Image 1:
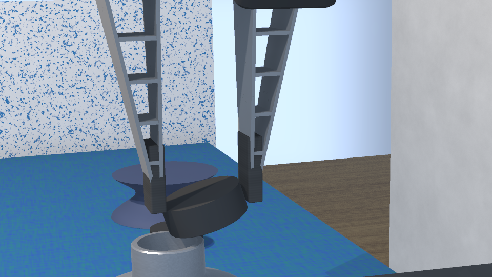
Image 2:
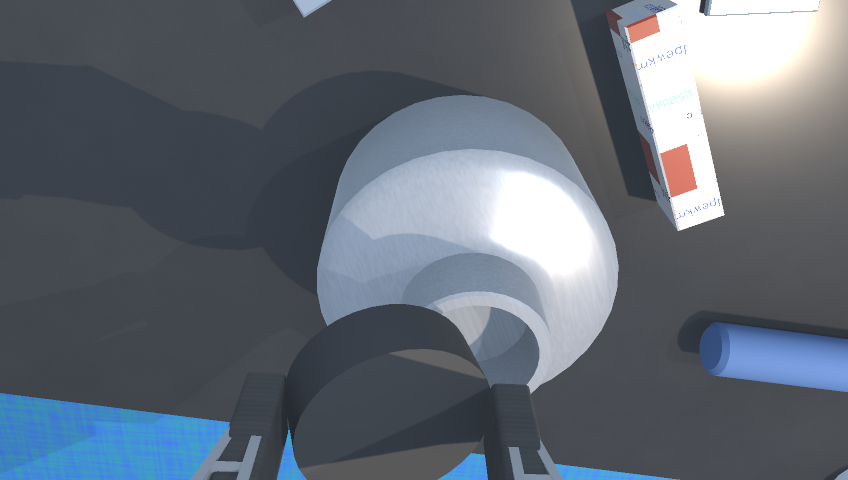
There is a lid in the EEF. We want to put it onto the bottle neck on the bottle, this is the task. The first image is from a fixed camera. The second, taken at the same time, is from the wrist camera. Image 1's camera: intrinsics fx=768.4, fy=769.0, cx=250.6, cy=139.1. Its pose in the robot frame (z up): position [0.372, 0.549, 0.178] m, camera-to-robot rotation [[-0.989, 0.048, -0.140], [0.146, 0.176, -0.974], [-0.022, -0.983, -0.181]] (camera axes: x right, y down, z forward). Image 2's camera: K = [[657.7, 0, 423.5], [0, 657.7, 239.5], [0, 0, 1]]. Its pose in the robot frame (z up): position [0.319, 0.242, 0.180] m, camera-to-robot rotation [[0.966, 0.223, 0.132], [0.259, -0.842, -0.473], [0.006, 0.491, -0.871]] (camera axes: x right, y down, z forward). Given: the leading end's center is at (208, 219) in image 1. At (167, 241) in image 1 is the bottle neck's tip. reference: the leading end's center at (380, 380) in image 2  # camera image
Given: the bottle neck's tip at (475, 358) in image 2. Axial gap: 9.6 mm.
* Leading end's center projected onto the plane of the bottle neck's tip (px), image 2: (381, 354)
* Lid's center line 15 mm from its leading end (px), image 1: (200, 194)
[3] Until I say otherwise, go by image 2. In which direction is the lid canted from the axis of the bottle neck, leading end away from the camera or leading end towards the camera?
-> Towards
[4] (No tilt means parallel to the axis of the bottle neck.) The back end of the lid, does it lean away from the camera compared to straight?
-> Yes
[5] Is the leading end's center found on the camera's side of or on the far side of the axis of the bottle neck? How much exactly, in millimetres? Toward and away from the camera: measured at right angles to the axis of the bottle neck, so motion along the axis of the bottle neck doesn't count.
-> Camera's side, 1.7 mm
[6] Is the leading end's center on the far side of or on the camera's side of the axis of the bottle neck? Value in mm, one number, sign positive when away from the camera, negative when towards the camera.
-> -1.7
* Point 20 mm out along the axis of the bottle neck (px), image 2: (481, 414)
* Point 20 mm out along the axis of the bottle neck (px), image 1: (166, 205)
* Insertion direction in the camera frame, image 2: [-0.01, -0.49, 0.87]
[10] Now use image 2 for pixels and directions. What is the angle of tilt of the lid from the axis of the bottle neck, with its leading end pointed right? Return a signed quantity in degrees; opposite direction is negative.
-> -16
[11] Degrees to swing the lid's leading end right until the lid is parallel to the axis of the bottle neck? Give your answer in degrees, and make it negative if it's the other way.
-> 16
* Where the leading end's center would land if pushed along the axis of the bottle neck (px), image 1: (209, 235)
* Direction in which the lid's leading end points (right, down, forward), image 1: [0.30, 0.92, 0.24]
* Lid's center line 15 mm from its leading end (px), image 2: (395, 425)
